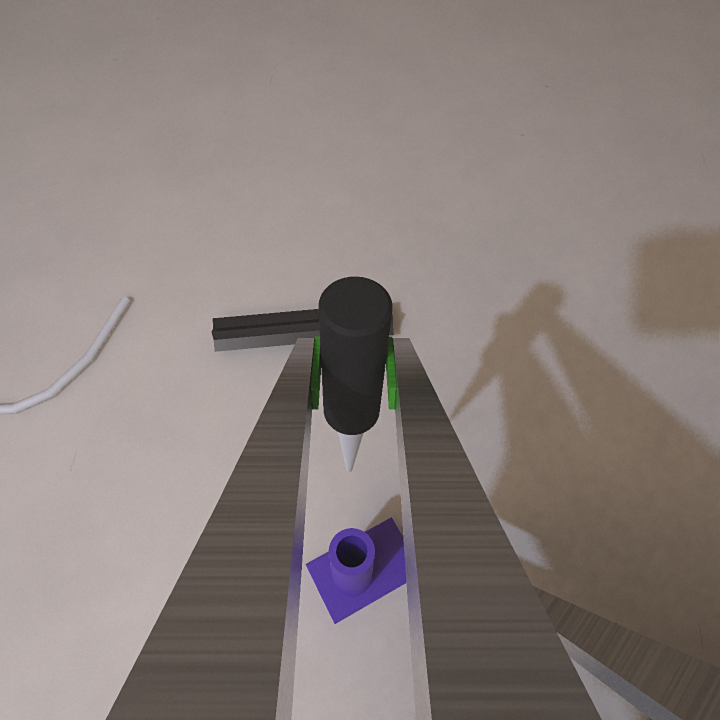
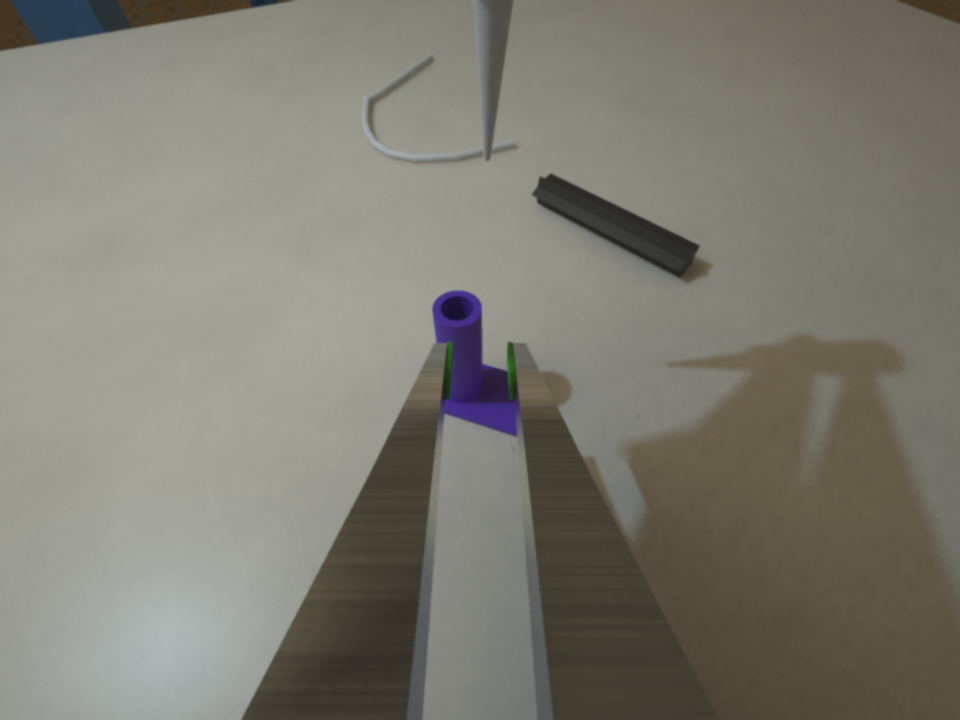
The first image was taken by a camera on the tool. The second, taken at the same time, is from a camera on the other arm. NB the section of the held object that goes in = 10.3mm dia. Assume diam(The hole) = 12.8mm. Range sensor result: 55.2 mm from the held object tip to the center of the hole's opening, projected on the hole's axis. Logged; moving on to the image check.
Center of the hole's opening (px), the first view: [351, 551]
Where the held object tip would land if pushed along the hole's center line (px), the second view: [486, 287]
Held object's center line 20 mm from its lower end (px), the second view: [489, 91]
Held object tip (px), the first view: [349, 469]
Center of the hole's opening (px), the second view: [457, 308]
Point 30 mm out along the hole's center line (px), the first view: [351, 533]
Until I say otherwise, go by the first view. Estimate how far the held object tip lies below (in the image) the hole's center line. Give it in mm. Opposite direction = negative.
-15.8
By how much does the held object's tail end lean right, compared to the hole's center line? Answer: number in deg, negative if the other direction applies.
1
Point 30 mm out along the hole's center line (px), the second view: [453, 246]
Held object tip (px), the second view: [486, 159]
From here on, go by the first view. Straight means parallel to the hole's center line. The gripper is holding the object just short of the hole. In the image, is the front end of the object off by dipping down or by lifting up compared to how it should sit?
down
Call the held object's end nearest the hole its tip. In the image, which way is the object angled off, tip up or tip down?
Tip down
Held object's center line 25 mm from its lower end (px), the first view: [350, 439]
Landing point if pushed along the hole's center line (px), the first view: [350, 513]
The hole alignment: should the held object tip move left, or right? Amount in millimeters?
0.7 mm right
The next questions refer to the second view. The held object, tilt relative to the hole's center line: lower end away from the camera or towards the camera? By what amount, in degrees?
0 degrees
